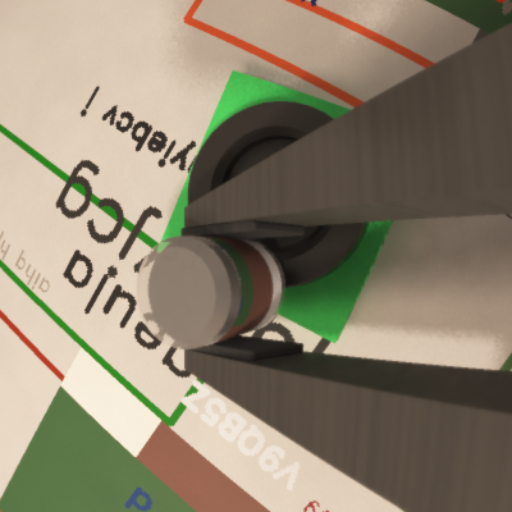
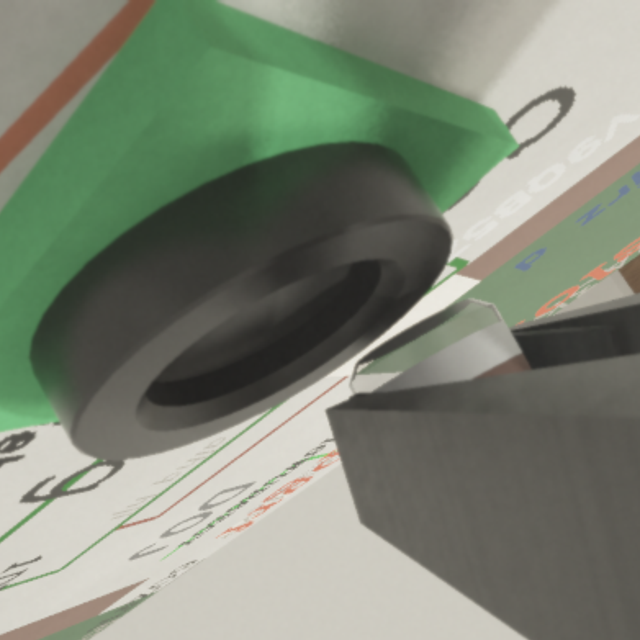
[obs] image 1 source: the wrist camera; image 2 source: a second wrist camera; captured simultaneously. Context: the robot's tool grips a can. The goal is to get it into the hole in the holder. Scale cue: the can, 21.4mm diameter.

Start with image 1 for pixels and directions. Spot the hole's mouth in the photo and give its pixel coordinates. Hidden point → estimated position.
[273, 192]

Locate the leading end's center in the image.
[246, 285]

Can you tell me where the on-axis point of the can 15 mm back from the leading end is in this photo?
[214, 289]

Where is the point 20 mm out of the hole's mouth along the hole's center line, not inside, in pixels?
[245, 177]

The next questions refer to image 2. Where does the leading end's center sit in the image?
[414, 332]

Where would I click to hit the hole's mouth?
[277, 350]

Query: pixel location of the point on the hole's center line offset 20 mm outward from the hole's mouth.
[372, 508]

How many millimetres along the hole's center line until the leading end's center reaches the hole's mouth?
2.3 mm

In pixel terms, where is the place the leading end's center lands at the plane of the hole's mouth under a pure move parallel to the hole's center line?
[404, 317]

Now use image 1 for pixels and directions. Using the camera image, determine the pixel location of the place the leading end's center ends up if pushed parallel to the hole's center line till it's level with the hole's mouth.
[249, 284]

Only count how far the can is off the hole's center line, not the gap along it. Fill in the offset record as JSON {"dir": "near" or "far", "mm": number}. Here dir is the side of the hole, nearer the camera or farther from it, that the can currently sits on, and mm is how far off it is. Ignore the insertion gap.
{"dir": "far", "mm": 1.5}

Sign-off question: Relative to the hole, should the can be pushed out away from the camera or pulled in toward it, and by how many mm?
In toward the camera, 1.5 mm

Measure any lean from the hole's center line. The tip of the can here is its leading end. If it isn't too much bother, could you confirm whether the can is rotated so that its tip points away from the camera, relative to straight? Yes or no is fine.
No

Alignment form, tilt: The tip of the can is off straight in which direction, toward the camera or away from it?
The tip is off straight by 7° toward the camera.

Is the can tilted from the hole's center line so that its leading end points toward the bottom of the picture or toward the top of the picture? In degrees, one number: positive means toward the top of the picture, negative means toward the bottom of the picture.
+3

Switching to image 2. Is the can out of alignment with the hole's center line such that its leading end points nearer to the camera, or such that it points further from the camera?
Nearer
